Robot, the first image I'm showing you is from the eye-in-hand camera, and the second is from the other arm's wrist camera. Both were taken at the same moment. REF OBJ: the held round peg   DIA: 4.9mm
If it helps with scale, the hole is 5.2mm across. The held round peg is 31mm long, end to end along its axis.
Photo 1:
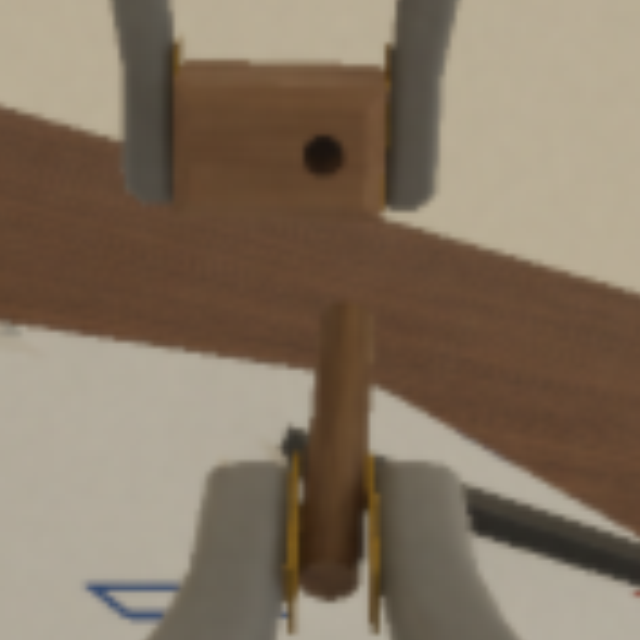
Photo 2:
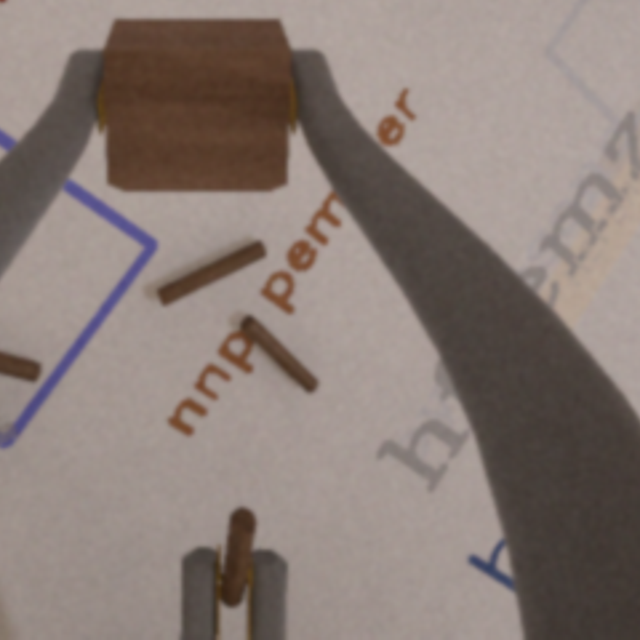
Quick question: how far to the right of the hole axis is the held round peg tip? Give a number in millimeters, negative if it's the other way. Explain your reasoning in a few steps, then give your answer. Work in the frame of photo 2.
Tip at (243,521), hole at (233,175)
Gap along the axis ≈ 66.3 mm
Pushed straight in, it lands at (248,170)
Its miss has a component of 14.8 px right
Scale that way ≈ 6.39 px/mm
Offset = 14.8 / 6.39 = 2.3 mm
Final answer: 2.3
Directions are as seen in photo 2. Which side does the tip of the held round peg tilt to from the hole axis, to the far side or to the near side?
near side
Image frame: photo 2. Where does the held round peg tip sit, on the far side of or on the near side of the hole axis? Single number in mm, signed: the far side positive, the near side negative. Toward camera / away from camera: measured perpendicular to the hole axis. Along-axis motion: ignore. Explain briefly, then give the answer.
Tip at (243,521), hole at (233,175)
Gap along the axis ≈ 66.3 mm
Pushed straight in, it lands at (248,170)
Its miss has a component of 4.9 px to the far side
Scale that way ≈ 2.73 px/mm
Offset = 4.9 / 2.73 = 1.8 mm
Final answer: 1.8
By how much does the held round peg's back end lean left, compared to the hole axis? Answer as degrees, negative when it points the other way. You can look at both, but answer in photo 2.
4
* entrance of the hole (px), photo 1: (323,156)
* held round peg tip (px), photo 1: (347,321)
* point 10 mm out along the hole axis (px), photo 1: (323,172)
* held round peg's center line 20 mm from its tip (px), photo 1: (335,478)
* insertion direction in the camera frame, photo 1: [0.01, -0.31, 0.95]
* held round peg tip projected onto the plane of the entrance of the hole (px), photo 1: (342,170)
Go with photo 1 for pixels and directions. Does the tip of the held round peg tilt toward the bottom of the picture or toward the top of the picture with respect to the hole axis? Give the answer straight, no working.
up
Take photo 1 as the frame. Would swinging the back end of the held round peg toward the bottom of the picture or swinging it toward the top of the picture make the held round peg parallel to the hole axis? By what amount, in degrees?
22° up
